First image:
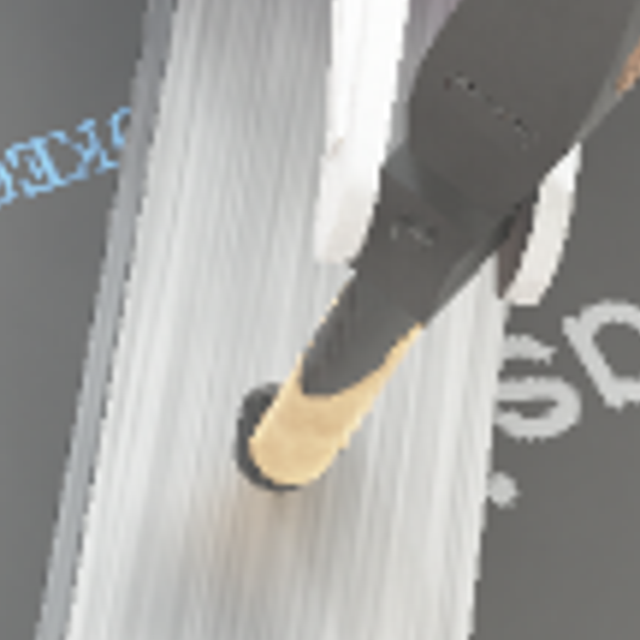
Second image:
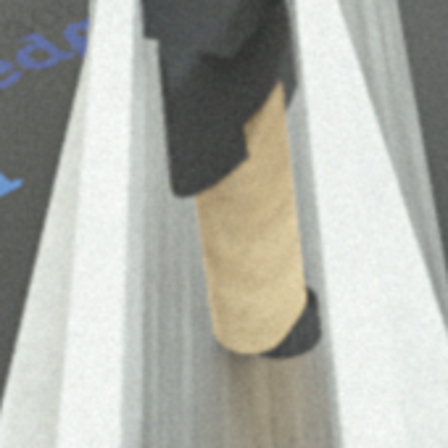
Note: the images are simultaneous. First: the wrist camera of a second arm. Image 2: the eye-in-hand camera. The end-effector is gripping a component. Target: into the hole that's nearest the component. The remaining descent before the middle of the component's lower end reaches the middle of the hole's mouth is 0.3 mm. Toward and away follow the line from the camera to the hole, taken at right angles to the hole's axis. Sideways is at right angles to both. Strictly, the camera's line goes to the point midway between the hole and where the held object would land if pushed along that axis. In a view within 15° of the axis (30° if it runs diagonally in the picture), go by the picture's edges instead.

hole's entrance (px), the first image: (277, 437)
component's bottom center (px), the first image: (298, 441)
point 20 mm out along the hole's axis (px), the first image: (347, 317)
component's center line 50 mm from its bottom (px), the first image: (524, 83)
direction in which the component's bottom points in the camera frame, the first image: [-0.11, 0.43, 0.90]
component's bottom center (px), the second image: (260, 316)
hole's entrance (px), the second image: (281, 319)
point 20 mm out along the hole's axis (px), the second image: (264, 118)
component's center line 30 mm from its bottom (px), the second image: (221, 13)
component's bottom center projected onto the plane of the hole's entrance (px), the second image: (260, 319)
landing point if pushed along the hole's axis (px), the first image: (297, 442)

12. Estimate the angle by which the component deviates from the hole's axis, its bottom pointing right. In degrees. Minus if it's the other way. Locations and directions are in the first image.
-1

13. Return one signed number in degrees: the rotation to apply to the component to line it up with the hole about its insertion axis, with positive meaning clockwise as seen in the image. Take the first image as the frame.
-30

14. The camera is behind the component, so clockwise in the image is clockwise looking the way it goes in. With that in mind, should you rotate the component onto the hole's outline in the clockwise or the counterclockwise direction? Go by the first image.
Rotate it in the counterclockwise direction.

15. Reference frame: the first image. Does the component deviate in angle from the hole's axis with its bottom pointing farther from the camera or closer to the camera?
closer

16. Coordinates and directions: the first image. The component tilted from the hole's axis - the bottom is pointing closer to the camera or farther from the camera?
closer

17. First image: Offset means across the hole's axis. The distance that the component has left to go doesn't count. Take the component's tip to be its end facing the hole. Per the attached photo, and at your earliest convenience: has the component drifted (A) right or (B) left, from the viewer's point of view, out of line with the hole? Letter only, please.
A

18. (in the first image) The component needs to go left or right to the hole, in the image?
Left

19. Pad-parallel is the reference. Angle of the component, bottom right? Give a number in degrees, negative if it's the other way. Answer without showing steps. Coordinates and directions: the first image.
-3

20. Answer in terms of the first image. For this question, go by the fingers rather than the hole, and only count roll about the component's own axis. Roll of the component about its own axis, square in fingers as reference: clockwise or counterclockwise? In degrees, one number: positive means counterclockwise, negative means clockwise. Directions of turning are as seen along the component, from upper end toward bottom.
-30

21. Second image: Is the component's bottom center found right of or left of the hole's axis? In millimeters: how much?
left, 1.7 mm
